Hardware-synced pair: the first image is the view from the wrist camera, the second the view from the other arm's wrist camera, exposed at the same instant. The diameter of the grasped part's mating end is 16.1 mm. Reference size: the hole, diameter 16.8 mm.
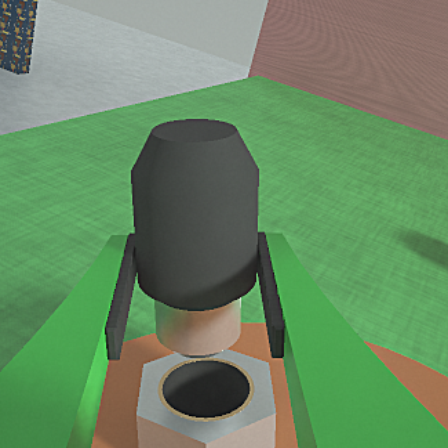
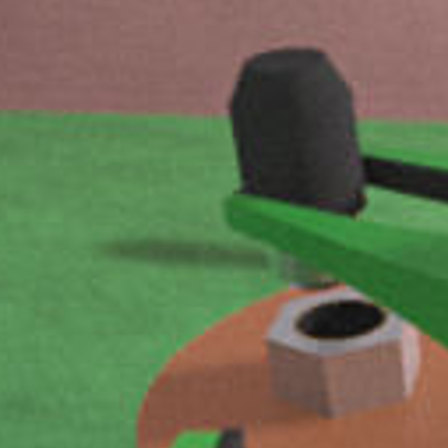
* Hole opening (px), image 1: (206, 387)
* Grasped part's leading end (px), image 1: (198, 340)
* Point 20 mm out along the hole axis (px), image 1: (204, 297)
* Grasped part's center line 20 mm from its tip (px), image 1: (196, 246)
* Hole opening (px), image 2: (341, 319)
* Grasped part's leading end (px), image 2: (317, 278)
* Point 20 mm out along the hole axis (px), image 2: (328, 221)
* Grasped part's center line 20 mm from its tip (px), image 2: (302, 176)
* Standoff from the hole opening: 8.3 mm
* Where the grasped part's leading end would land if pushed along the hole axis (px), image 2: (323, 318)
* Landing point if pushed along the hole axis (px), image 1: (199, 375)

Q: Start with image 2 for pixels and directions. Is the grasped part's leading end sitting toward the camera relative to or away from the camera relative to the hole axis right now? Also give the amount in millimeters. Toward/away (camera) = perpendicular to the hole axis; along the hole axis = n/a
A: Away, 1.6 mm

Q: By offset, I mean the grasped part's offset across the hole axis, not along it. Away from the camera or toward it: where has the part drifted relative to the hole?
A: Away from it

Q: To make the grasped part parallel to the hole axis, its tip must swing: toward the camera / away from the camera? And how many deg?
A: Away, 1°

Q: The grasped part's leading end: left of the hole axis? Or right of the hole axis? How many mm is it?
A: Left, 3.3 mm
